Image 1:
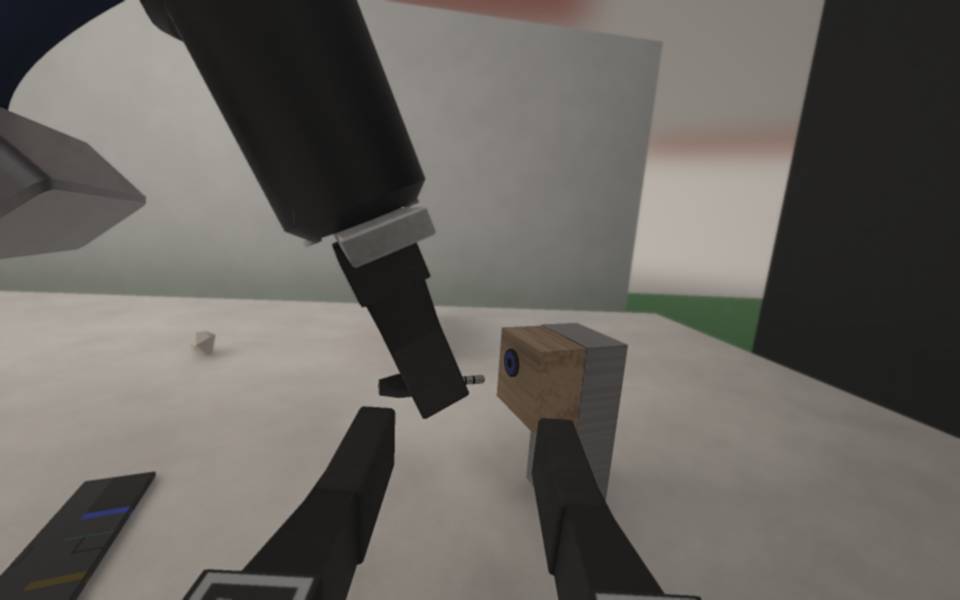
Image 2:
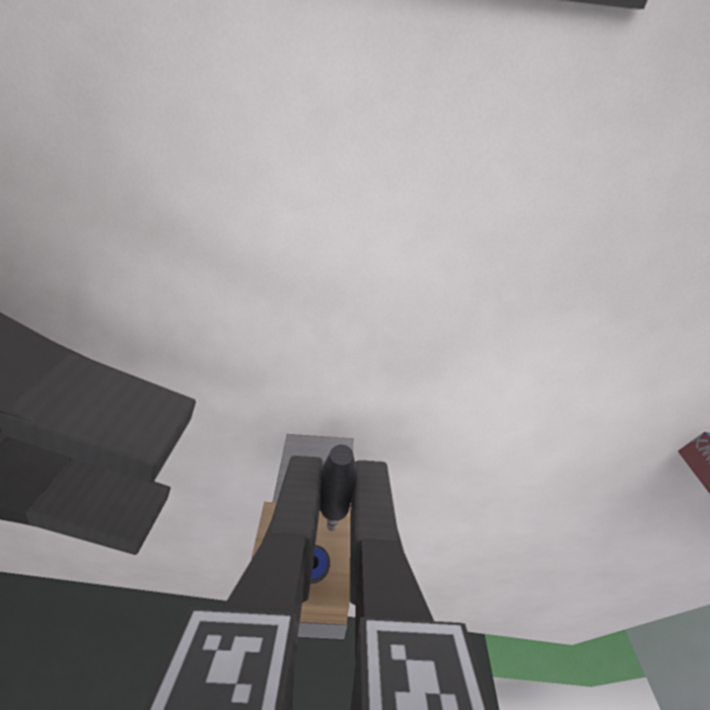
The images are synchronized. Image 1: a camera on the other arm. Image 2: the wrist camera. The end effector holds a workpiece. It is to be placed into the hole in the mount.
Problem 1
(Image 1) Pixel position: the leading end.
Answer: (483,379)

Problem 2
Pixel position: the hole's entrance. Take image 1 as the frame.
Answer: (509,362)

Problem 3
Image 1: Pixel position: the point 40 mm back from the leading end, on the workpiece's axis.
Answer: (383,387)

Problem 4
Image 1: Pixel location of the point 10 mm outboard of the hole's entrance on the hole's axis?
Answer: (486,364)

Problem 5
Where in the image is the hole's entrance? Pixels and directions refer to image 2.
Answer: (312,562)

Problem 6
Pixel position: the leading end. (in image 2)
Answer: (331,526)

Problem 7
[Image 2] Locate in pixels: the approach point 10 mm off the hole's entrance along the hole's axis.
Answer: (312,550)

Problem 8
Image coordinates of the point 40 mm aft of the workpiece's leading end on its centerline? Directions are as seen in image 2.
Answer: (341,457)

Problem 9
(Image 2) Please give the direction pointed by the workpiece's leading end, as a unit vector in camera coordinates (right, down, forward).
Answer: [-0.10, 0.75, 0.66]

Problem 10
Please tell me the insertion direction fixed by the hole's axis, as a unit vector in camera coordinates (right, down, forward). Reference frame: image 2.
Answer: [-0.07, 0.75, 0.66]

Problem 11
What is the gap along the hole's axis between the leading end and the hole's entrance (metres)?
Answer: 0.008 m

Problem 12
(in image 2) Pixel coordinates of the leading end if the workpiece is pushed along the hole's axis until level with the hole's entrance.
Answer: (331,537)

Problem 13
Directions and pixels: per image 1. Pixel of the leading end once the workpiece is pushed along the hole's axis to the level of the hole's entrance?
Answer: (502,377)

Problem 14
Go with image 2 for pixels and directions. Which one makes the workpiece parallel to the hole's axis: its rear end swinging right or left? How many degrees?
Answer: Left, 2°

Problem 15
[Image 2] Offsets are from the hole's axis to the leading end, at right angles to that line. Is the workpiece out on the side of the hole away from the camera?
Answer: Yes

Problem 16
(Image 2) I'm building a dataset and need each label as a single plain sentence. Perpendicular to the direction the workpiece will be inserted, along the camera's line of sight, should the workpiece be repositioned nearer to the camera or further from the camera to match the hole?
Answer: It should be repositioned nearer to the camera.

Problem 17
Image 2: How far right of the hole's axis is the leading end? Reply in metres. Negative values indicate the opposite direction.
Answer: 0.006

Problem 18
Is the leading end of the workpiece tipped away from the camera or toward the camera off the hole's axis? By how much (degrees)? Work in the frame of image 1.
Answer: Toward, 1°
